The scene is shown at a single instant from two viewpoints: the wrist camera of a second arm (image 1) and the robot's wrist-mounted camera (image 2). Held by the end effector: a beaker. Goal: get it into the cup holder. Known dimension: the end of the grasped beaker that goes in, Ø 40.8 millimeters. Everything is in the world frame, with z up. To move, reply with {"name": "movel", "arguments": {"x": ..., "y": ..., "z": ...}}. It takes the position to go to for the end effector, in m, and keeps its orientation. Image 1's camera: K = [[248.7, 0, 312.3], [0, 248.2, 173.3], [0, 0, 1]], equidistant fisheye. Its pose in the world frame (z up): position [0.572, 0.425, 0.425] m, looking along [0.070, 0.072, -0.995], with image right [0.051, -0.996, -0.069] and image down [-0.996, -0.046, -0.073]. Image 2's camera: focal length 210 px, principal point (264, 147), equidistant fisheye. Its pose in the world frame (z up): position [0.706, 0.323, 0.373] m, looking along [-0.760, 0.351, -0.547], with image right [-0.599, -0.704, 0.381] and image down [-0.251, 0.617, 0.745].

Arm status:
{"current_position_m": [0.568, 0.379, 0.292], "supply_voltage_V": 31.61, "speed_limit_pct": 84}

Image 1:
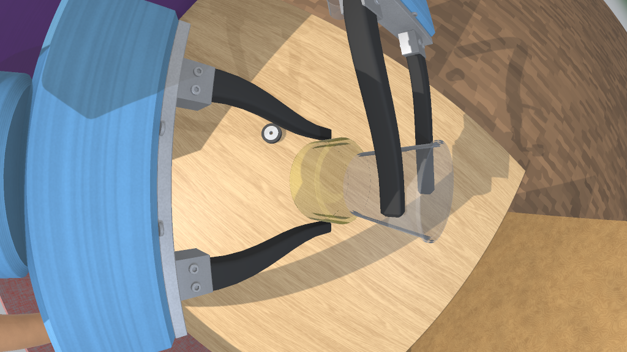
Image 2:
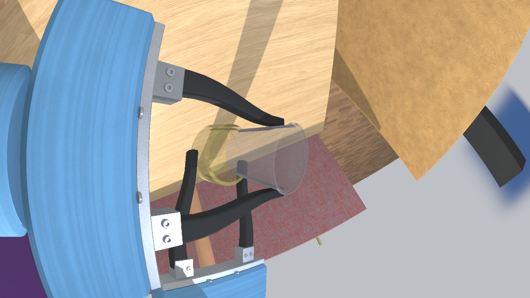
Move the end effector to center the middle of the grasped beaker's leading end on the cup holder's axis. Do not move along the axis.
{"name": "movel", "arguments": {"x": 0.570, "y": 0.382, "z": 0.295}}
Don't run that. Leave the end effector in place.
{"name": "movel", "arguments": {"x": 0.568, "y": 0.379, "z": 0.292}}
